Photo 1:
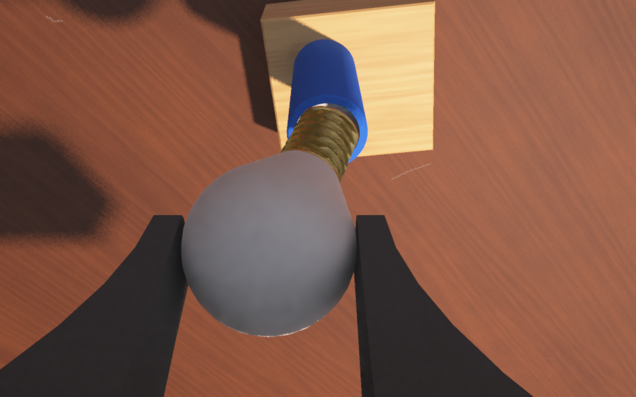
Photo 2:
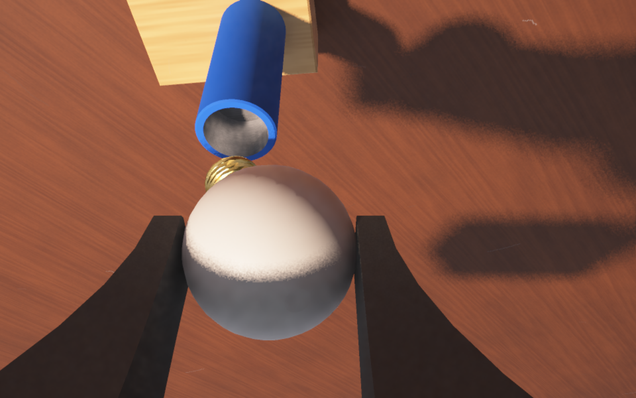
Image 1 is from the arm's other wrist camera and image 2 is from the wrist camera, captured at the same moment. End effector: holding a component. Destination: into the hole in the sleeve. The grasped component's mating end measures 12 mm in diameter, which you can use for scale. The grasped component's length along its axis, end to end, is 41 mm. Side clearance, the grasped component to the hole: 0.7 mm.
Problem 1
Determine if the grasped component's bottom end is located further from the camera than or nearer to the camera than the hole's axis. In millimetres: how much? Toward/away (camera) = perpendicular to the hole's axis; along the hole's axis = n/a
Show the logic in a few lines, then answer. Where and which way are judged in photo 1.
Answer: Photo 1: leading end at (329, 128), hole at (327, 134)
Photo 2: leading end at (233, 182), hole at (236, 133)
Let g be the gap along the axis, d the offset away from photo 1's camera, and s the offset to the right in photo 1
s ≈ 0.5 mm
In photo 1 it looks -1.0 mm out along the axis: 0.42 g + 0.91 d - 0.01 s = -1.0
In photo 2 it looks 9.7 mm out along the axis: 0.66 g - 0.71 d + 0.22 s = 9.7
Solving: g = 8.9 mm, d = -5.2 mm
=> nearer, 5.2 mm
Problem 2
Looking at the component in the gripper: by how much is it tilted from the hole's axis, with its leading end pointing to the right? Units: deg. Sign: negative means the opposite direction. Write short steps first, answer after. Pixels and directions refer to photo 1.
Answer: Leading end at (329, 128)
30 mm back along its center line: (264, 258)
If it were straight, that would be at (334, 218)
The difference has a component of 75.6 px to the left
At about 6.77 px/mm, that's 75.6 / 6.77 = 11.2 mm
Its rear end leans asin(11.2 / 30) = 22° that way, so its leading end points to the right
=> 22
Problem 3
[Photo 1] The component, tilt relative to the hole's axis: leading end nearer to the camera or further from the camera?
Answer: nearer
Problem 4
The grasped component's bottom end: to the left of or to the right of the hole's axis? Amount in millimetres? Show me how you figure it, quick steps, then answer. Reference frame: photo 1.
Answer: Leading end at (329, 128), hole at (327, 134)
Gap along the axis ≈ 8.8 mm
Pushed straight in, it lands at (328, 110)
Its miss has a component of 2.5 px to the right
Scale that way ≈ 4.89 px/mm
Offset = 2.5 / 4.89 = 0.5 mm
=> right, 0.5 mm
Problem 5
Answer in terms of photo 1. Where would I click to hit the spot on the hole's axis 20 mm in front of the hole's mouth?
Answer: (329, 182)
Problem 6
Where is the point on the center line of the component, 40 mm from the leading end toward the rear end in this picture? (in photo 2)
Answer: (294, 295)
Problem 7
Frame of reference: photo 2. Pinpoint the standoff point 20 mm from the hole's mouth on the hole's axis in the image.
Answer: (224, 206)
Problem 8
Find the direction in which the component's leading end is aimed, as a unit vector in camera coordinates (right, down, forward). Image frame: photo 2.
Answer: [-0.35, -0.42, 0.84]
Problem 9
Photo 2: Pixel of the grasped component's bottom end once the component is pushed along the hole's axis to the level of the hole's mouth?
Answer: (237, 152)
